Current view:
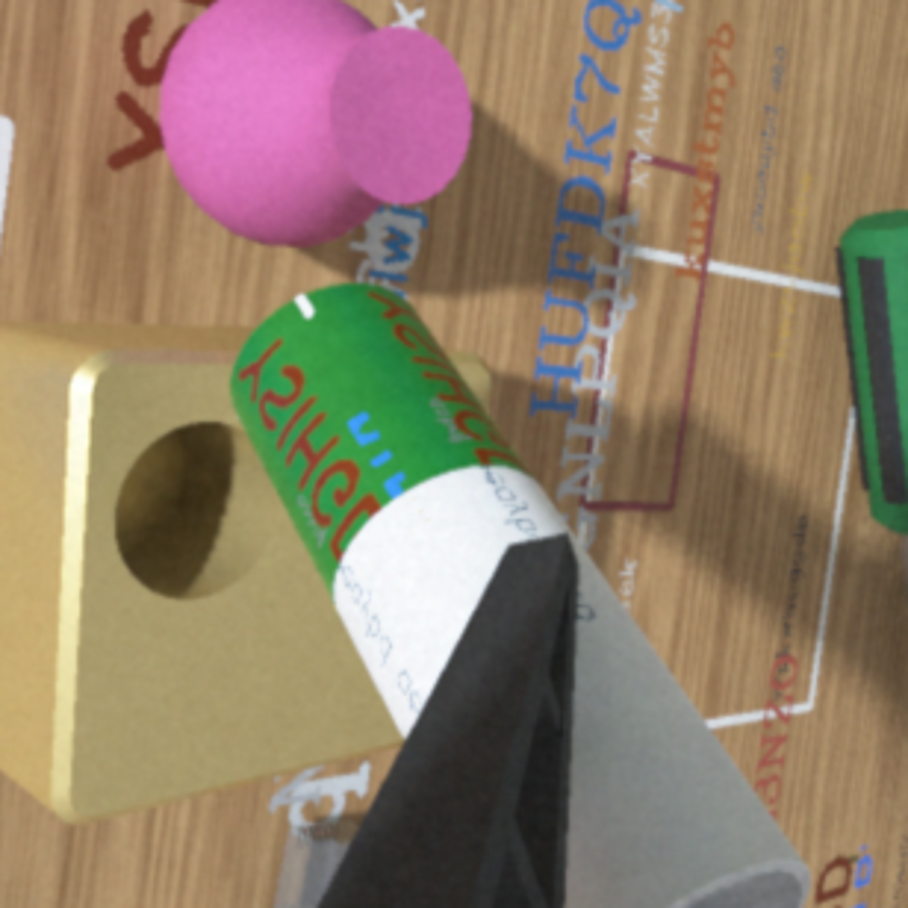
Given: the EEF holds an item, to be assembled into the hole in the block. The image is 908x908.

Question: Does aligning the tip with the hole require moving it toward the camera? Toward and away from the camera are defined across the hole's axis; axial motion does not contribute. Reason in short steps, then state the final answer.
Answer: Tip at (328, 364), hole at (200, 510)
Gap along the axis ≈ 26.5 mm
Pushed straight in, it lands at (198, 337)
Its miss has a component of 55.7 px toward the camera
Scale that way ≈ 7.58 px/mm
Offset = 55.7 / 7.58 = 7.3 mm
Final answer: no

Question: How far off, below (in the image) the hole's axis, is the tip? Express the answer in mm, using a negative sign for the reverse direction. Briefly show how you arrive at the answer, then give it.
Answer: Tip at (328, 364), hole at (200, 510)
Gap along the axis ≈ 26.5 mm
Pushed straight in, it lands at (198, 337)
Its miss has a component of 165.6 px up in the image
Scale that way ≈ 8.59 px/mm
Offset = 165.6 / 8.59 = 19.3 mm
Final answer: -19.3
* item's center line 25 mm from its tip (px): (429, 529)
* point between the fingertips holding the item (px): (592, 709)
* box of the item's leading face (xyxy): [229, 280, 422, 442]
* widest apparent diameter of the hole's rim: 184 px
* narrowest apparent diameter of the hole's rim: 156 px
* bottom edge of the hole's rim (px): (171, 598)
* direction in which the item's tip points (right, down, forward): [-0.49, -0.61, 0.63]
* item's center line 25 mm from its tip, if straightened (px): (487, 397)
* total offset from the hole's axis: 20.6 mm
